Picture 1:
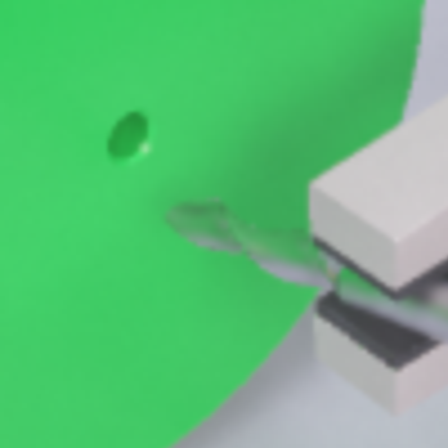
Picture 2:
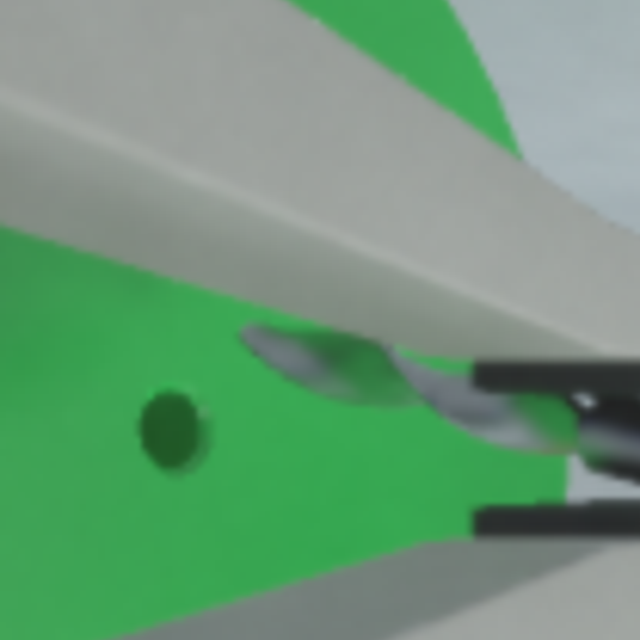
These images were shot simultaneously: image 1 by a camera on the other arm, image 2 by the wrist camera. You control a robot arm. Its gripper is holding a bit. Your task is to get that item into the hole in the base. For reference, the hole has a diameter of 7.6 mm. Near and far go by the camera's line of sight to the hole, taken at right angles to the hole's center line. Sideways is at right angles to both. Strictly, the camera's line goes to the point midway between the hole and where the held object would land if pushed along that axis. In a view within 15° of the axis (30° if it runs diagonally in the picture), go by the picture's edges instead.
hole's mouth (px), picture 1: x=131, y=138
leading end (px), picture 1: x=183, y=212
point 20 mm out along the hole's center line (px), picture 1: x=222, y=199
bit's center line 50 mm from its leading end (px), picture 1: x=431, y=306
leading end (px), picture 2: x=265, y=341
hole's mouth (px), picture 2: x=177, y=428
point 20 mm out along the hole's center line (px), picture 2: x=357, y=427
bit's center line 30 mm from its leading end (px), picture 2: x=539, y=415
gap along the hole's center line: 10 mm
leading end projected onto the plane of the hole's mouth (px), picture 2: x=174, y=343
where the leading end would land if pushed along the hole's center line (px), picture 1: x=138, y=181
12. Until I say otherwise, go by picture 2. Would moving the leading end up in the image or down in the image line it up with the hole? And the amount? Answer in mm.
down, 8 mm
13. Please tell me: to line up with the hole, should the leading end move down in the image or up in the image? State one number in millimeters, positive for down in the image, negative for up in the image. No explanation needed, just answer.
+8
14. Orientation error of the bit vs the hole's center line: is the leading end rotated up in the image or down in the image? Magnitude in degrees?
up, 14 deg
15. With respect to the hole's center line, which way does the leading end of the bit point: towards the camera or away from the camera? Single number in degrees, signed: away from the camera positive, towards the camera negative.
+2
